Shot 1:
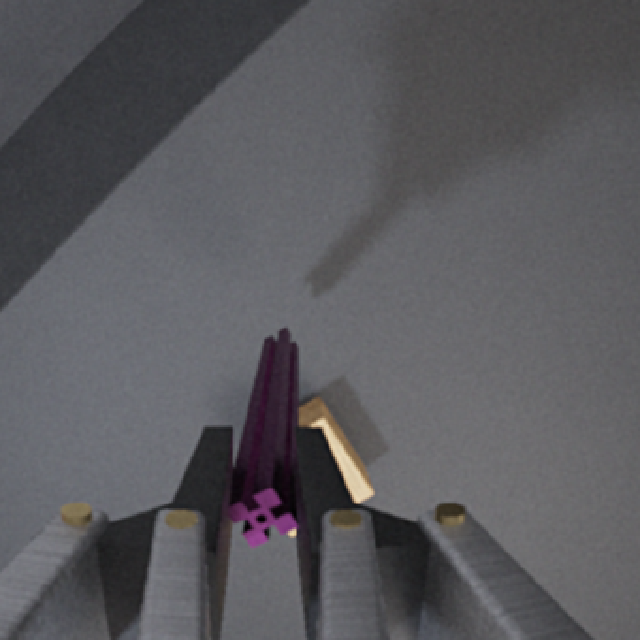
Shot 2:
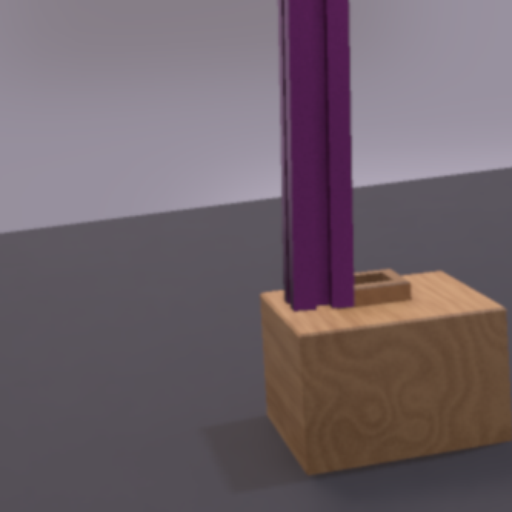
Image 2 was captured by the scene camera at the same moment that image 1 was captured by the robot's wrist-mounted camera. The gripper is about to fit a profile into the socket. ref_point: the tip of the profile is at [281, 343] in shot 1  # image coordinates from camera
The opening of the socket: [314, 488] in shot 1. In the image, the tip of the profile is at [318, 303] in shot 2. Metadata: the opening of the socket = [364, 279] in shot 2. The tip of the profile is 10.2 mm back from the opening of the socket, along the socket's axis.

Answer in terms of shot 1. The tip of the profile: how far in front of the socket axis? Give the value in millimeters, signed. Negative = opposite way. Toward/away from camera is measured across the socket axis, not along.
69.9
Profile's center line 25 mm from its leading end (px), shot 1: [279, 362]
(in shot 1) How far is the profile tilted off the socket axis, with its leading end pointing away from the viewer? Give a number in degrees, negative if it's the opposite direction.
-0.8
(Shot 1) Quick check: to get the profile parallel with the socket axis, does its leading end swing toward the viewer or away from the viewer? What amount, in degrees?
0.8° away
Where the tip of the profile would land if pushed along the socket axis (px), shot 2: [322, 363]
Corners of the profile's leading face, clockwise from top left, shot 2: [283, 300], [342, 295], [354, 306], [293, 312]
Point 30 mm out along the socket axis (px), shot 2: [356, 141]
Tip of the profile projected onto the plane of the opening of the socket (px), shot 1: [281, 337]
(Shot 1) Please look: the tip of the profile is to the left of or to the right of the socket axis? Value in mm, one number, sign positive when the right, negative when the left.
-7.9
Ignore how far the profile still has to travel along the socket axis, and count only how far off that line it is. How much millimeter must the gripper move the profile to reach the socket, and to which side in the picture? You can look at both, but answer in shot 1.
7.9 mm to the right
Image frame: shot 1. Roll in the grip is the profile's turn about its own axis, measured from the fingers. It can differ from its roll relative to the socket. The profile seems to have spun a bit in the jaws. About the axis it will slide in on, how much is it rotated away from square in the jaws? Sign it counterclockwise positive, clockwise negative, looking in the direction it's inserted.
30.7°
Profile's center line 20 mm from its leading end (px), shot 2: [316, 184]
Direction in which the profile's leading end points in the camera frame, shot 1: [0.06, -0.03, 1.00]
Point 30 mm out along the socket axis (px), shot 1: [319, 523]
